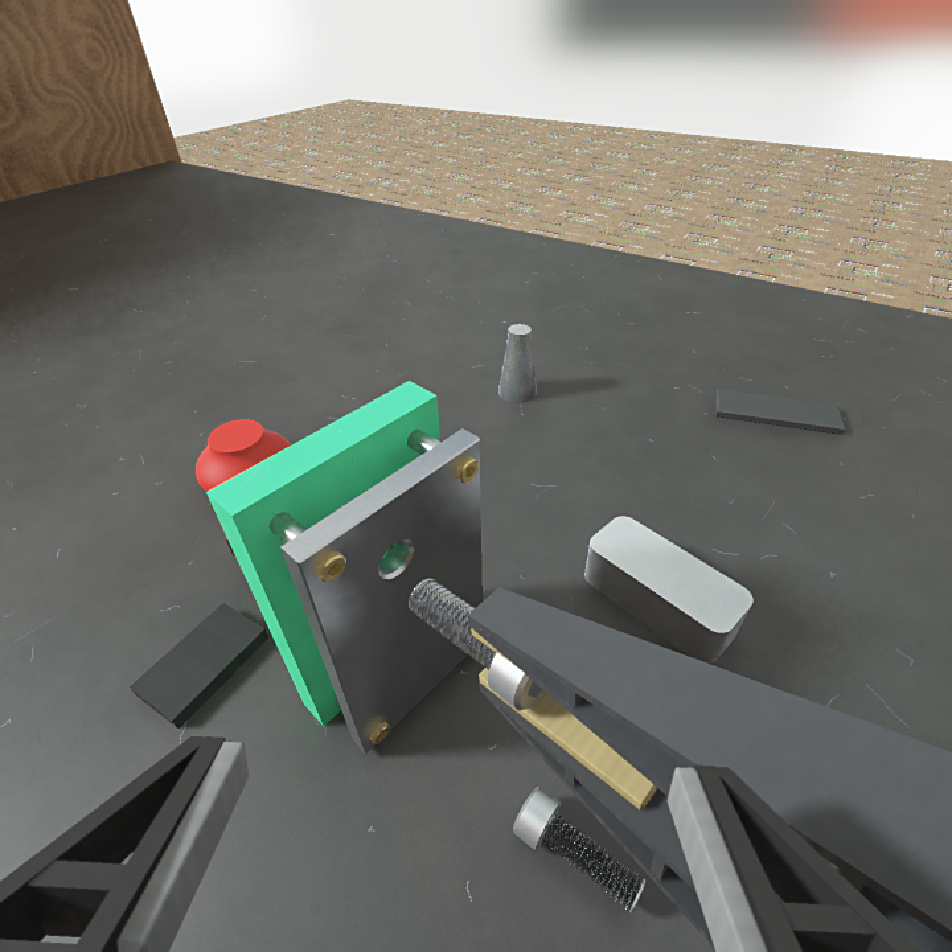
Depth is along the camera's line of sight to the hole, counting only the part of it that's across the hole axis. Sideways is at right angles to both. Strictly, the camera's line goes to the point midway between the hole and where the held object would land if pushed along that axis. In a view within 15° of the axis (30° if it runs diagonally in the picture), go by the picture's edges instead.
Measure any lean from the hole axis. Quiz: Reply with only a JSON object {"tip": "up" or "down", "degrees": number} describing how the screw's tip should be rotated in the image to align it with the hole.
{"tip": "up", "degrees": 2}

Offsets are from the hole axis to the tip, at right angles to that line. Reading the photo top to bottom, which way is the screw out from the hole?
Toward the bottom

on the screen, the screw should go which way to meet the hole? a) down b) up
b

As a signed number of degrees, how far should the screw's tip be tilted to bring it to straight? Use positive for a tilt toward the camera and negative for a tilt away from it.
+6°

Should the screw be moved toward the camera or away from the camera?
away from the camera

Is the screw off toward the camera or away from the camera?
toward the camera

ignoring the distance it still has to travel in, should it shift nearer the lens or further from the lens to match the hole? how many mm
further from the lens, 2.6 mm
